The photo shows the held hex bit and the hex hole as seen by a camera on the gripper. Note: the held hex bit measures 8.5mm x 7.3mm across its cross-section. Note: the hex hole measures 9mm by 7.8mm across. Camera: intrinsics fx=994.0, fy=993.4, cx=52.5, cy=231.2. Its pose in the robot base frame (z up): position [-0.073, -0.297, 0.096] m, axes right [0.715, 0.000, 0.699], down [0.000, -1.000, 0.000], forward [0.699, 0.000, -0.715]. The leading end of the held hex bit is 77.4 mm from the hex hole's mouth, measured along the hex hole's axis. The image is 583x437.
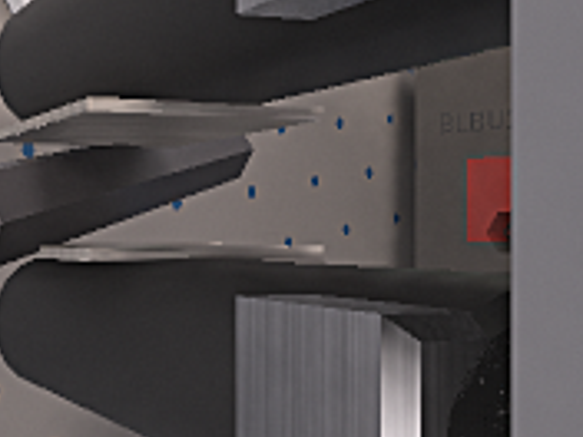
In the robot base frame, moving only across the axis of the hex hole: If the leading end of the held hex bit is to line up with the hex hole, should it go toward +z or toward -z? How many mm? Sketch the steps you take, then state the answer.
Move toward the bottom of the picture ≈ 10.3 mm, along [0.00, -1.00, -0.07]
Move away from the viewer ≈ -8.2 mm, along [0.00, 0.07, -1.00]
z: 10.3 × -0.07 + -8.2 × -1.0 = 7.5 mm
Final answer: +z, 7.5 mm
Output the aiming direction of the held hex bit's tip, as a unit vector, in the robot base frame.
[0.94, 0.16, -0.31]
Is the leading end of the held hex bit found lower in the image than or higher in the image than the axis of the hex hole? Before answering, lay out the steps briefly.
Tip at (223, 150), hex hole at (510, 232)
Gap along the axis ≈ 77.4 mm
Pushed straight in, it lands at (469, 174)
Its miss has a component of 56.0 px toward the top of the picture
Scale that way ≈ 5.43 px/mm
Offset = 56.0 / 5.43 = 10.3 mm
Final answer: higher
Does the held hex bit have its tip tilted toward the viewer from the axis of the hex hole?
no
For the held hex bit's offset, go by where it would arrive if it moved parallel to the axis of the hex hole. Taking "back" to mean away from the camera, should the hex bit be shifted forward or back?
forward
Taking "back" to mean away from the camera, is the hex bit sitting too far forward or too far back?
too far back
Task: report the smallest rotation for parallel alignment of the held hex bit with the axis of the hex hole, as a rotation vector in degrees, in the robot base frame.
[0, -18, -9]
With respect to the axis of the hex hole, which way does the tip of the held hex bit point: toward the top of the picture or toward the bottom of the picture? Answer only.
up
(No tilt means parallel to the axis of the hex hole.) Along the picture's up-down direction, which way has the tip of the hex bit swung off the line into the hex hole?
Upward
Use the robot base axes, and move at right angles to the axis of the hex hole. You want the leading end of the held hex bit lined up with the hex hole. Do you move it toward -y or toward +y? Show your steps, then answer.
Move toward the bottom of the picture ≈ 10.3 mm, along [0.00, -1.00, -0.07]
Move away from the viewer ≈ -8.2 mm, along [0.00, 0.07, -1.00]
y: 10.3 × -1.0 + -8.2 × 0.07 = -10.9 mm
Final answer: -y
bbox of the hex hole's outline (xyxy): [487, 210, 535, 253]
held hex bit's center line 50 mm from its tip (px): (51, 197)
